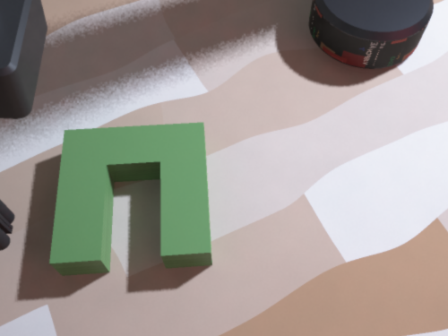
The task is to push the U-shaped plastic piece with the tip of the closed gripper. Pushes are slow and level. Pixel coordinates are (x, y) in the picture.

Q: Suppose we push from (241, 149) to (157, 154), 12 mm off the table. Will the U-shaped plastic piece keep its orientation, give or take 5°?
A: No
